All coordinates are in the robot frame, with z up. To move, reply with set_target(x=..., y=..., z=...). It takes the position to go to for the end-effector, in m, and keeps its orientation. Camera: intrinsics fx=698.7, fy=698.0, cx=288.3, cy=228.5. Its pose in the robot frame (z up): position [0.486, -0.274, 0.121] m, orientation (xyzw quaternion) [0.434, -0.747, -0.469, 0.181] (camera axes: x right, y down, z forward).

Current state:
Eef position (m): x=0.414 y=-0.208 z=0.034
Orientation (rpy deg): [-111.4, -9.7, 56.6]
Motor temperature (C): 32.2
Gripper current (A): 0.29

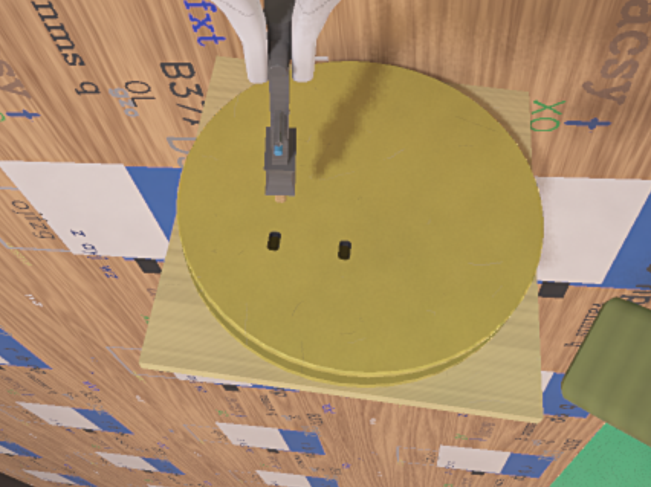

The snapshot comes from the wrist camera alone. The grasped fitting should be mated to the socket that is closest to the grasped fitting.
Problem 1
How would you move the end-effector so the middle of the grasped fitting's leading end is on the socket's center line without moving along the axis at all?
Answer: set_target(x=0.415, y=-0.207, z=0.035)
